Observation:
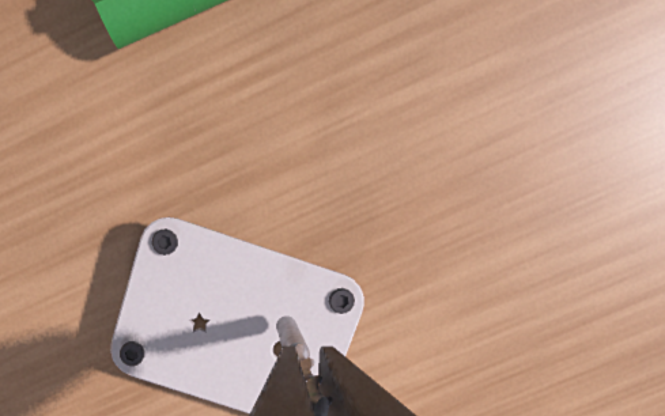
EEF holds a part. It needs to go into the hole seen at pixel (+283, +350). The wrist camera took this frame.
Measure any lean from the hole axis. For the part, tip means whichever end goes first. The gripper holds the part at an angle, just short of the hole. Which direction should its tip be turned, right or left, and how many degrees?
Right, 1.8 degrees
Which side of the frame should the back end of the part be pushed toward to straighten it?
Left
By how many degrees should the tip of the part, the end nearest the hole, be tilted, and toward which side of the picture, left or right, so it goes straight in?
1.8° to the right
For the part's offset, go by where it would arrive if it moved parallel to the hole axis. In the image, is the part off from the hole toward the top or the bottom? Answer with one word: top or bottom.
top
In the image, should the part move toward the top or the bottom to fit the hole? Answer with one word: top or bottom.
bottom
